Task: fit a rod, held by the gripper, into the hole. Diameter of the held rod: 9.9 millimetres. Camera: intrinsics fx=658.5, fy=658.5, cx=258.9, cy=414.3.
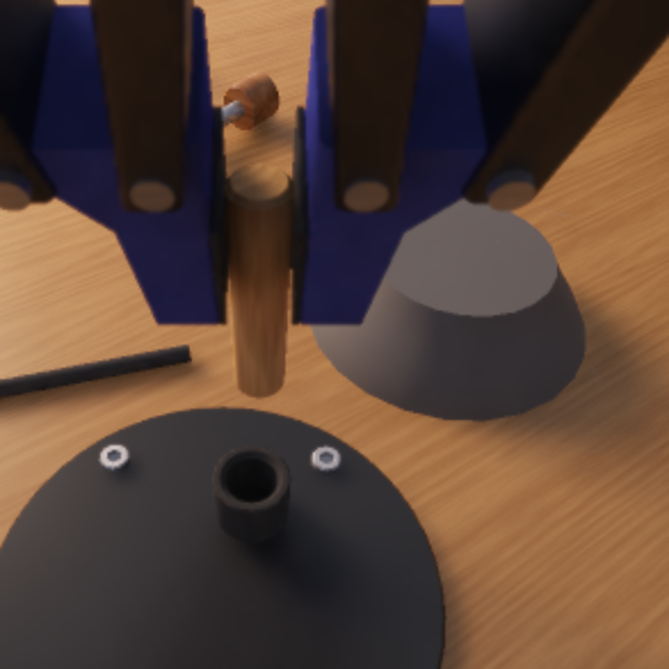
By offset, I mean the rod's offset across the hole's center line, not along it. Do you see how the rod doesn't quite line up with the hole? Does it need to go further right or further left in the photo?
It needs to go further left.

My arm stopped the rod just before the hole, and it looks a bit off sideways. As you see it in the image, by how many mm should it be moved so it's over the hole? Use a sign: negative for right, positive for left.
+1.6 mm

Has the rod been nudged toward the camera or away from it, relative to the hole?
Away from it

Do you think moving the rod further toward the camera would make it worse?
No

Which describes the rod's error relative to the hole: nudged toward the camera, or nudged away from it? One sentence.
It's nudged away from the camera.

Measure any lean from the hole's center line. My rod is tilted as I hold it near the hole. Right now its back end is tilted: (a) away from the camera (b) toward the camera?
b

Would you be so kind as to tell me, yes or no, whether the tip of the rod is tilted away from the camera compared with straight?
Yes
